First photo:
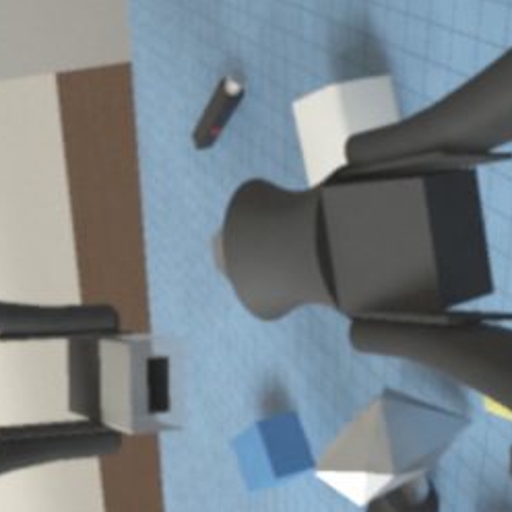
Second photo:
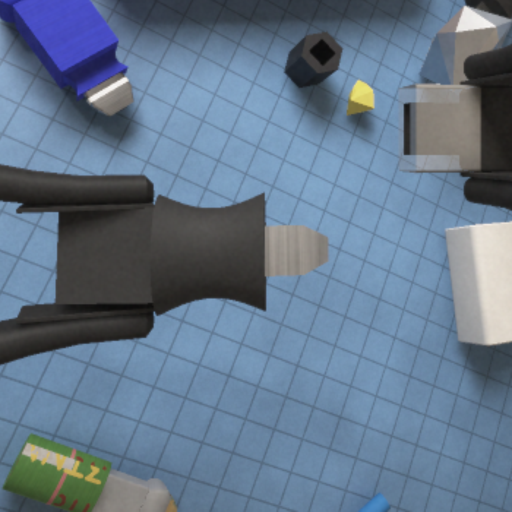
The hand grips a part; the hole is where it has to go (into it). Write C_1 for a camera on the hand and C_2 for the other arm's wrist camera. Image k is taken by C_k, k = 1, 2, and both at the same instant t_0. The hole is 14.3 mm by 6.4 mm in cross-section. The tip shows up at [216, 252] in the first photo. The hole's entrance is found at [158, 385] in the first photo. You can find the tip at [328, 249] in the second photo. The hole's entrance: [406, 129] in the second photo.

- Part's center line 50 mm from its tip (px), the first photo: [374, 242]
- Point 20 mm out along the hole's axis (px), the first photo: [196, 393]
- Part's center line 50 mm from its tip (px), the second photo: [143, 254]
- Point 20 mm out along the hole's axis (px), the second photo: [336, 128]
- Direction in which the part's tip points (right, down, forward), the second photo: [1.00, -0.02, 0.10]
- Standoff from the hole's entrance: 21 mm
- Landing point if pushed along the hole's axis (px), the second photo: [400, 246]
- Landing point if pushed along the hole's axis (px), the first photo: [175, 254]
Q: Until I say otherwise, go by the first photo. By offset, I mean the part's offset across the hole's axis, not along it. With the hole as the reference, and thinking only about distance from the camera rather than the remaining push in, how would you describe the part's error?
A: Further from the camera than the target
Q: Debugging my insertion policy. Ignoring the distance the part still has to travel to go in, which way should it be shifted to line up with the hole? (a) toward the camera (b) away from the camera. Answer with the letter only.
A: a
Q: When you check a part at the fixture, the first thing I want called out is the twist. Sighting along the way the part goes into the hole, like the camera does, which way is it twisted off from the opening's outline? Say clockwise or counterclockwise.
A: counterclockwise
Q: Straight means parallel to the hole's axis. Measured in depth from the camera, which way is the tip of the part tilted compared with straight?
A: Toward the camera
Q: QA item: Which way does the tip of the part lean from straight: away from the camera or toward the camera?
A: The tip leans 7° toward the camera.
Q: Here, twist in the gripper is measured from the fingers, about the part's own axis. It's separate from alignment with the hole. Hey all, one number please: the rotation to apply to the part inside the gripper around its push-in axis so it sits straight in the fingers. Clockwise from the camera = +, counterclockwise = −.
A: 9°
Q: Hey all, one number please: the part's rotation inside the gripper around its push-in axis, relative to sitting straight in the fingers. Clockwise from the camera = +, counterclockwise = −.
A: -9°
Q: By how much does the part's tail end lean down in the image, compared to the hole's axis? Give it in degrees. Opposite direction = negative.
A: -2
